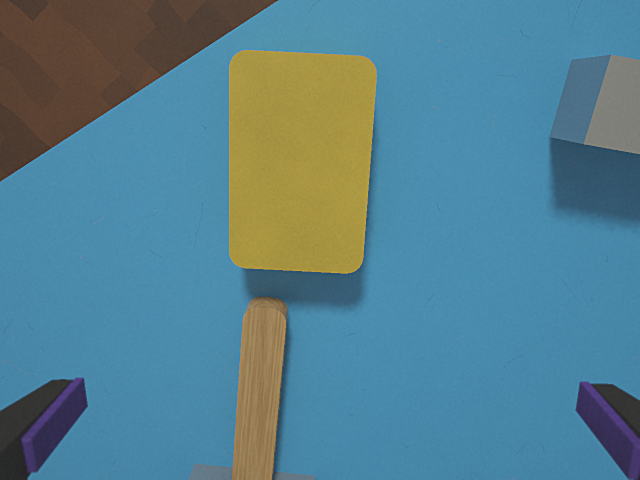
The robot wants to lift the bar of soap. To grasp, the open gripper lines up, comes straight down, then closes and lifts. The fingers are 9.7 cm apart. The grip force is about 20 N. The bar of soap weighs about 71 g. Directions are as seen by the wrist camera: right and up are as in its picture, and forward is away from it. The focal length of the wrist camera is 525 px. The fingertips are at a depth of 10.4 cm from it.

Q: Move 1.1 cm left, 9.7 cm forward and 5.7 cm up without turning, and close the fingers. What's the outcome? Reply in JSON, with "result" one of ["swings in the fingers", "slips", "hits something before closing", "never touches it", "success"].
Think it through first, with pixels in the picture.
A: Open fingertips: (169, 170) and (423, 170)
Their height above the table: 1.1 cm
Way in: clear.
The fingers overlap it by 1.2 cm from their tips.
Width at the pads: 5.0 cm
Once gripped, the pads press on it head-on.
Weight: about 71 g
Center of mass: (300, 163), 0.3 cm horizontally from the middle of where it's gripped
The pads can hold that.
Answer: {"result": "success"}

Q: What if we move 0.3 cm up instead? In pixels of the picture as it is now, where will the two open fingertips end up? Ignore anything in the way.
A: (86, 375) and (576, 379)
